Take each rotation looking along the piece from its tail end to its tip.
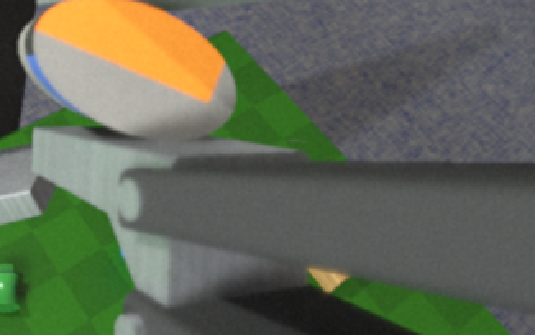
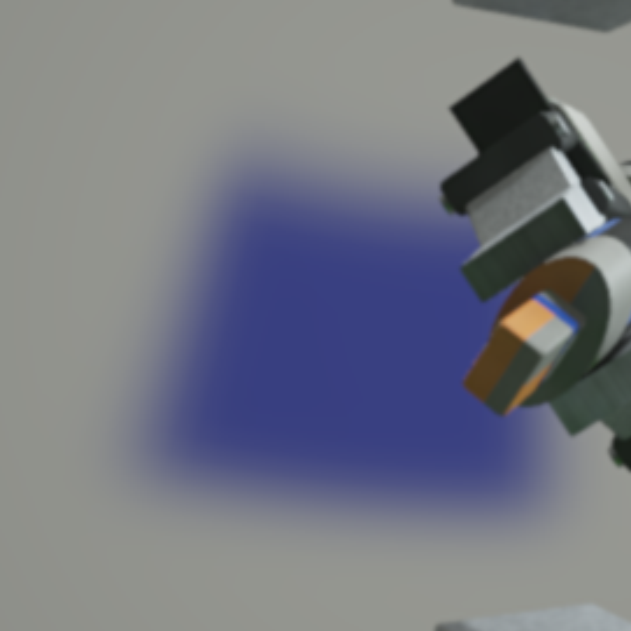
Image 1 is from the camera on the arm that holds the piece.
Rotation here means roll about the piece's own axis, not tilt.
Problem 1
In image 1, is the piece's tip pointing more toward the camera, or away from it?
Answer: away

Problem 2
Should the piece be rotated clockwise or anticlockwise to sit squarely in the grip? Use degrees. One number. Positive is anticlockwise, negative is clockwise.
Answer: 21
